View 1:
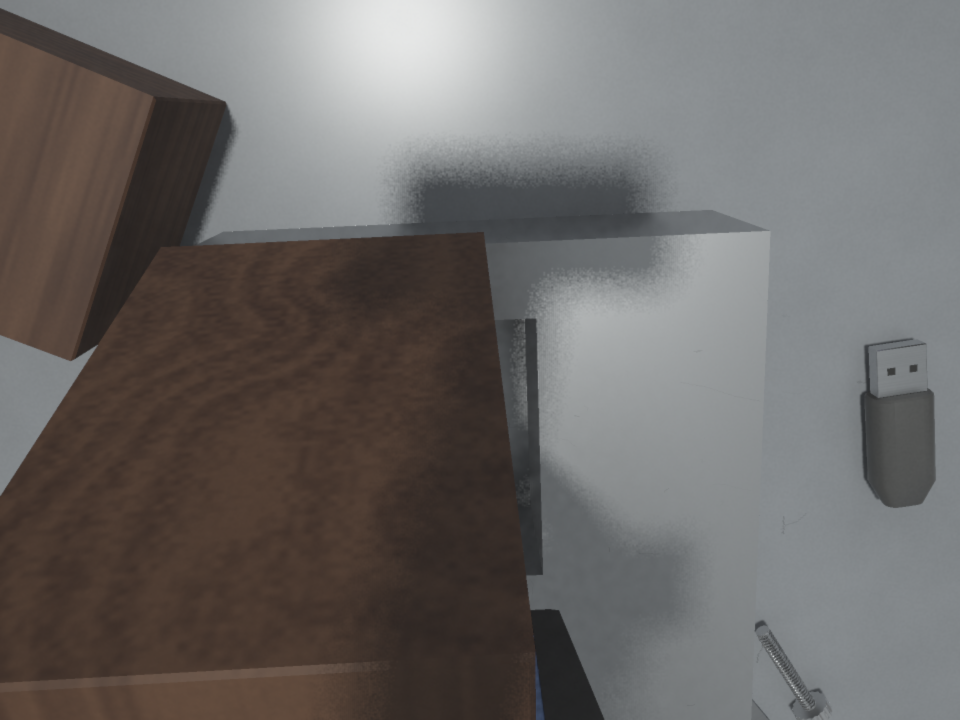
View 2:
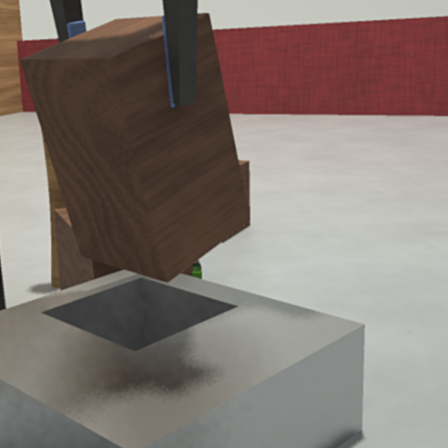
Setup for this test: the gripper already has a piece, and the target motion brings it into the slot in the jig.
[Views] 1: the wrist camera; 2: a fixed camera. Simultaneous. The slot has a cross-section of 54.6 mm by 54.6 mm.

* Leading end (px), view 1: (340, 375)
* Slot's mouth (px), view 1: (403, 458)
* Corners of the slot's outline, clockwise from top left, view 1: (252, 331), (536, 318), (543, 574), (280, 587)
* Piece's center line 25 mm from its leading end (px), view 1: (326, 463)
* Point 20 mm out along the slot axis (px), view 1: (397, 498)
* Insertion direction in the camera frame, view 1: [-0.02, -0.26, 0.97]
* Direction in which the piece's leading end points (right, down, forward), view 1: [-0.04, -0.50, 0.86]
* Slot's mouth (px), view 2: (138, 309)
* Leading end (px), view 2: (164, 239)
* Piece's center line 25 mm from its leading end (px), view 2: (150, 185)
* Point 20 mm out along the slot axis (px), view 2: (136, 260)
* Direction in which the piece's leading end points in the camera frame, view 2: [0.24, 0.88, 0.41]
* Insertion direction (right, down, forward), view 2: [0.05, 0.97, 0.23]
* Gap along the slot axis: 21 mm
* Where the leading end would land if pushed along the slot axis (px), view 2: (166, 289)
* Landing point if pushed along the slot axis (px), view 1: (354, 345)

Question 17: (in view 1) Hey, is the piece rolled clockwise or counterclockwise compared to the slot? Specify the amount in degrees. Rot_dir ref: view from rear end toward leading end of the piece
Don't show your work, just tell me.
0°

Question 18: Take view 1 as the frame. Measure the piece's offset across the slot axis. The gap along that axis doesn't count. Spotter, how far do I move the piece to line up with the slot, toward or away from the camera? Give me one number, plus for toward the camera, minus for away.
-20 mm

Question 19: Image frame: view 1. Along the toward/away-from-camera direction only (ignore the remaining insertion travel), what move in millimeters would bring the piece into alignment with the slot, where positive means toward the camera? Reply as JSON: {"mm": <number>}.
{"mm": -20}

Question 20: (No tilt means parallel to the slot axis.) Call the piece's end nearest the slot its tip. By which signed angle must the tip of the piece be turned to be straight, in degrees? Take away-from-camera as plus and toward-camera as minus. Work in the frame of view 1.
+15°

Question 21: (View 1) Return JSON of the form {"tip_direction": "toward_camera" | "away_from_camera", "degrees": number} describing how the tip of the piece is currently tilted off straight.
{"tip_direction": "toward_camera", "degrees": 15}

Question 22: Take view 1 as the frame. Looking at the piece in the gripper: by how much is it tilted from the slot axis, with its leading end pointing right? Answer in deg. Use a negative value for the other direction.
-5

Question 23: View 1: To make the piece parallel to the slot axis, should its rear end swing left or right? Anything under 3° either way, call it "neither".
Left
